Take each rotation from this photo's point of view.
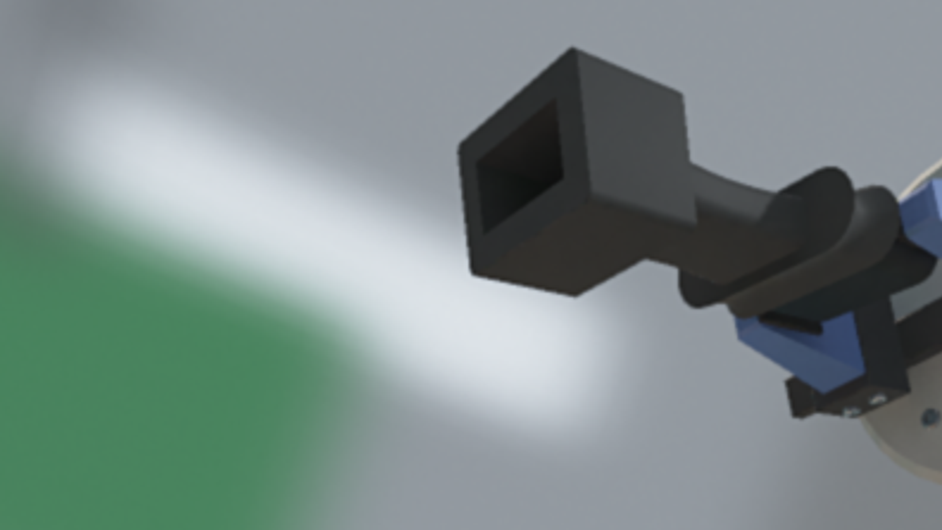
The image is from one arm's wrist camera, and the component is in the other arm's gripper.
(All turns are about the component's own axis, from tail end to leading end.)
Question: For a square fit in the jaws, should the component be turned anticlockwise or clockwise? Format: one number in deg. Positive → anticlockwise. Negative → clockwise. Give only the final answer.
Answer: 7
